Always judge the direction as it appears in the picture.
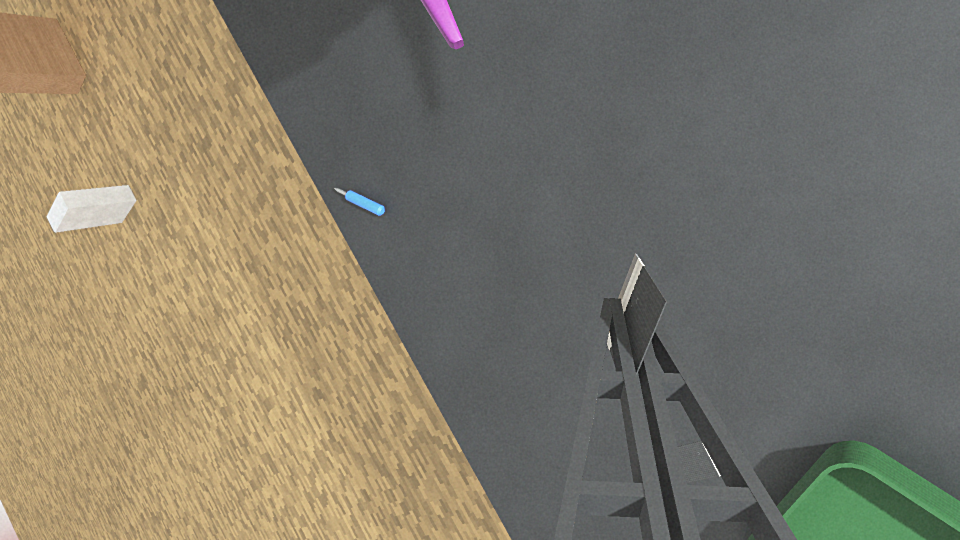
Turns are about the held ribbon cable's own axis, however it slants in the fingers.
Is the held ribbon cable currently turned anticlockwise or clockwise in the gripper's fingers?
clockwise
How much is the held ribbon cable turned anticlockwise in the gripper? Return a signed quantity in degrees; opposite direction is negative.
-15
